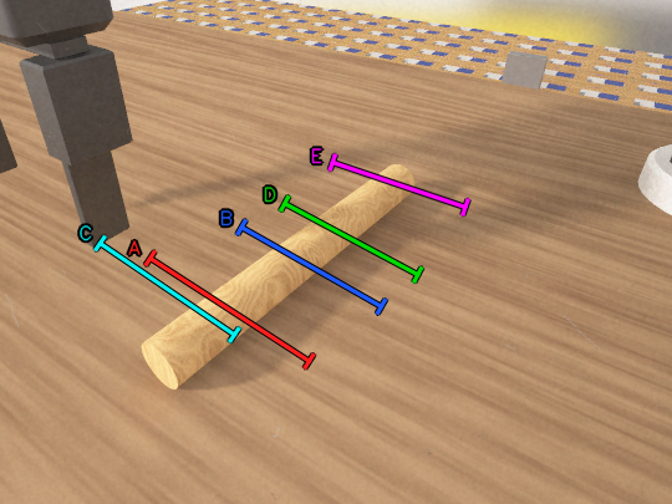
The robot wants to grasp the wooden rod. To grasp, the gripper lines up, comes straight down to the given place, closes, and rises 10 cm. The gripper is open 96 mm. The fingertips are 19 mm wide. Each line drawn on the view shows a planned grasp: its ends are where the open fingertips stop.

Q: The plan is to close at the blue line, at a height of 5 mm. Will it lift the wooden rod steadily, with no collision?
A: Yes.
